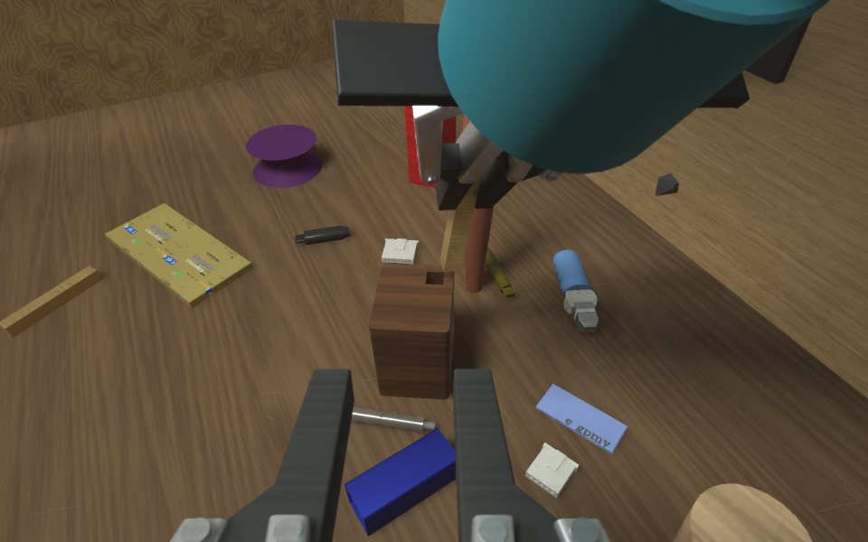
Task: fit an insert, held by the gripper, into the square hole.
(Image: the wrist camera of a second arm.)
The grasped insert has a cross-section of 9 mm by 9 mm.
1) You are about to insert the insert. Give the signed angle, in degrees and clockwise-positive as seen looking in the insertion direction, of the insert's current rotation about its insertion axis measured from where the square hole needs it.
-17°

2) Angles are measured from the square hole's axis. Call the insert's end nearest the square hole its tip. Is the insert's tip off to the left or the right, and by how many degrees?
The left, 8°

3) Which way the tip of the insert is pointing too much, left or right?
It points too much to the left.

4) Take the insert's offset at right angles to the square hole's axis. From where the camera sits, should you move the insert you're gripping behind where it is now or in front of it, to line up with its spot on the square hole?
Behind

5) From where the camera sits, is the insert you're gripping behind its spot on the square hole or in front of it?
In front

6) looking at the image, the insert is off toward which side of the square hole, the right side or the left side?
the right side

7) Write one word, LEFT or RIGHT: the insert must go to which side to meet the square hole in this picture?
LEFT

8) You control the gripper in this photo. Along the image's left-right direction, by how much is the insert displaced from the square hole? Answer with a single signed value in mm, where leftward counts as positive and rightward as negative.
-8.1 mm
